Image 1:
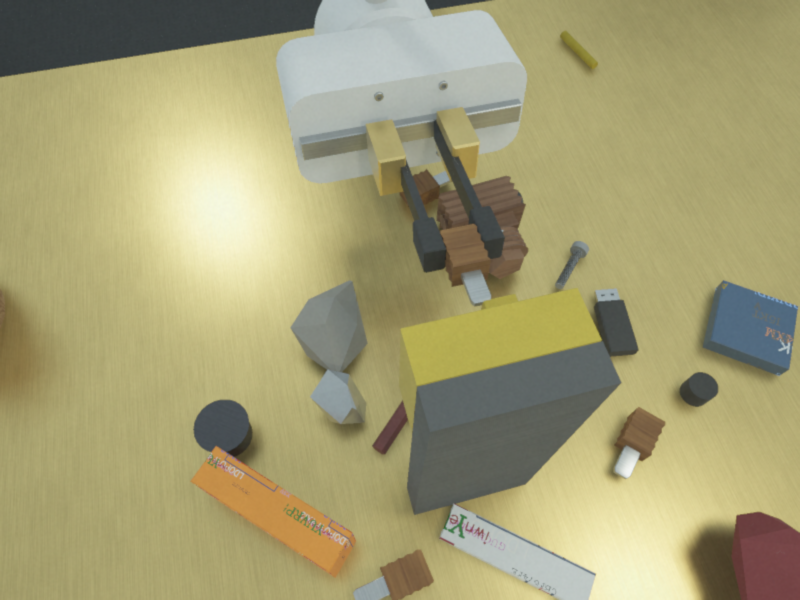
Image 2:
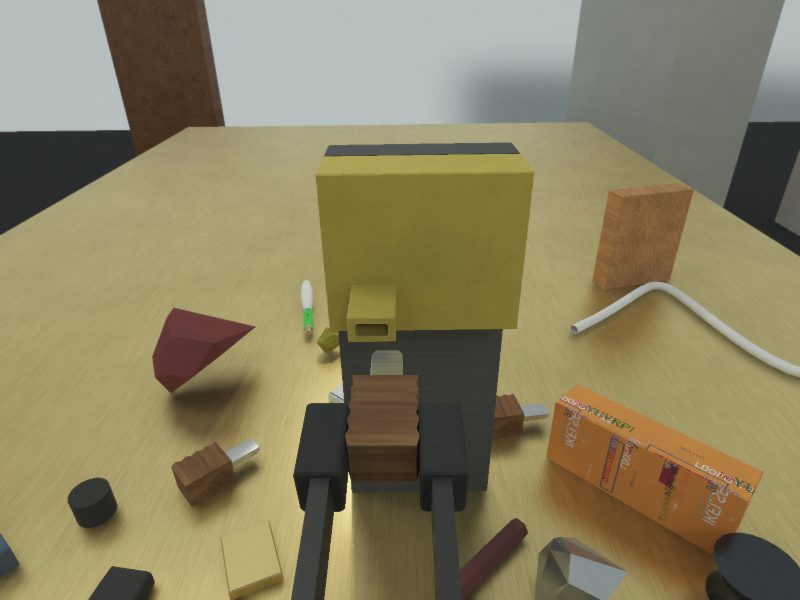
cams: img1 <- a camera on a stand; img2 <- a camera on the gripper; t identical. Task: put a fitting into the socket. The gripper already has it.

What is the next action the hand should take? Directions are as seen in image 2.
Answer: Swing the fitting's tail end 6° closer to the camera, pivoting on its tip. Shift the fitting 5.1 mm left and 5.6 mm closer to the camera. Then slide it straight in.
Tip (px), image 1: (482, 303)
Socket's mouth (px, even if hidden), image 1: (497, 301)
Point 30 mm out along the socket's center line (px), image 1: (475, 243)
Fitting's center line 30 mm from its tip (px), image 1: (461, 250)
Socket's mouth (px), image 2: (371, 330)
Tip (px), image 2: (387, 353)
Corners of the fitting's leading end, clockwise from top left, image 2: (375, 350), (399, 350), (399, 357), (375, 357)
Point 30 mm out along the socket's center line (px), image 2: (366, 396)
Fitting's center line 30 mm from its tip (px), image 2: (384, 434)
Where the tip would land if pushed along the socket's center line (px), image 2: (387, 346)
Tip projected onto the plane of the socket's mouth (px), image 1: (485, 310)
